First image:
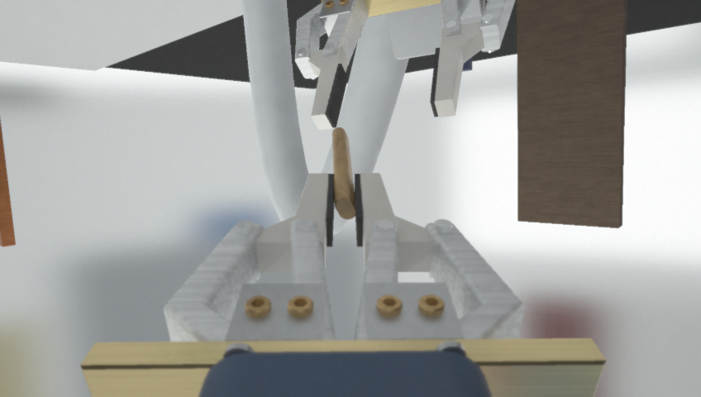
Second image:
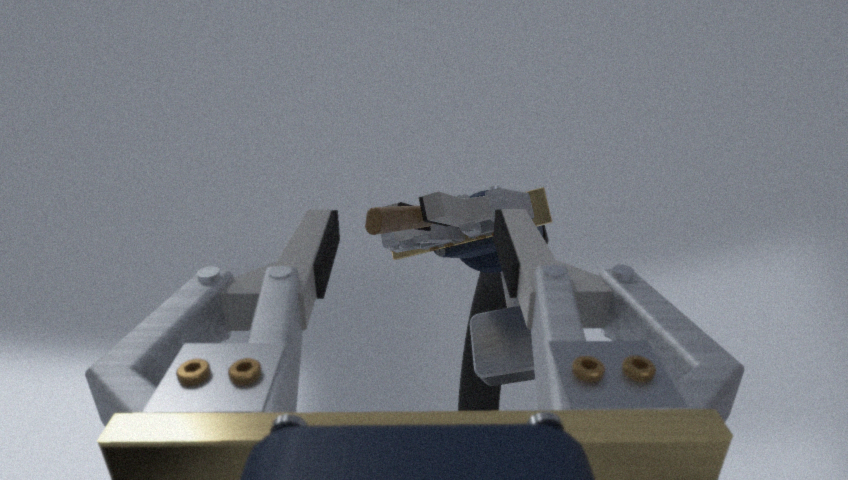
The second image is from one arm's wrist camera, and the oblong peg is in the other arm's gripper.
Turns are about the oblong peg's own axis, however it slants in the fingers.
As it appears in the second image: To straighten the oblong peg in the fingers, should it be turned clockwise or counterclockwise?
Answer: counterclockwise
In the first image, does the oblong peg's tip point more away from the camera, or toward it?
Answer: away
